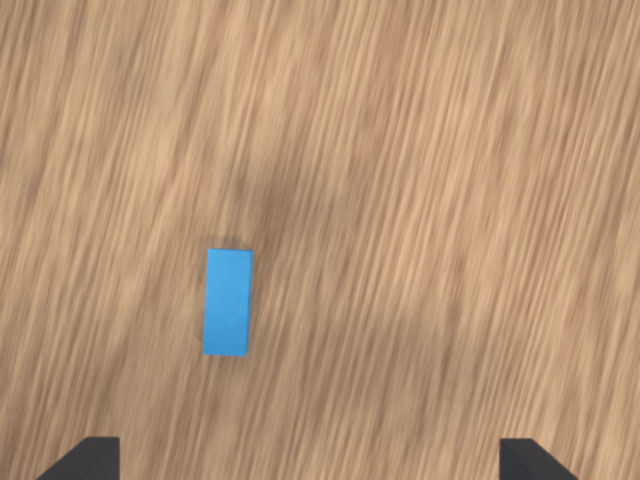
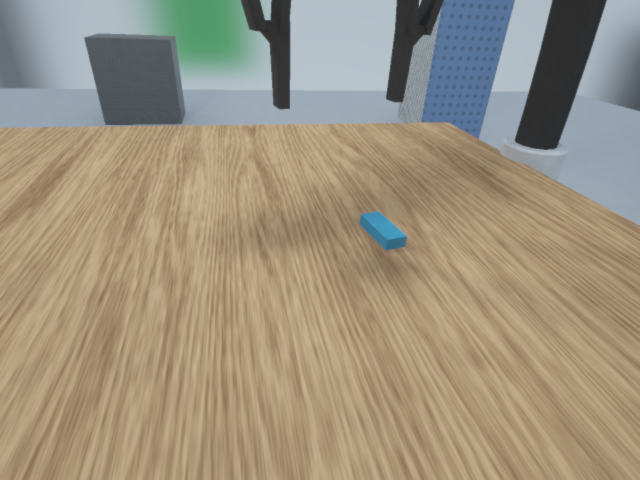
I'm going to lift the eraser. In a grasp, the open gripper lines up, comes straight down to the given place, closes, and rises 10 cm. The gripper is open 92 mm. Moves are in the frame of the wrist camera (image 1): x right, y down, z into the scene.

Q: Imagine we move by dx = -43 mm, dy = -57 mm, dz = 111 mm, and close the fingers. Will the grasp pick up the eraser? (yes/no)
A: no

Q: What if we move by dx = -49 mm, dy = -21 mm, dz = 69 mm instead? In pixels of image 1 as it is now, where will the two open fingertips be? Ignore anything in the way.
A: (75, 325) and (307, 326)

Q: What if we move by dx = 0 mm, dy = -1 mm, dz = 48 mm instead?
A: (181, 391) and (443, 393)

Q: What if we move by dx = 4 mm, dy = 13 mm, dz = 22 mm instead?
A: (169, 470) and (483, 471)
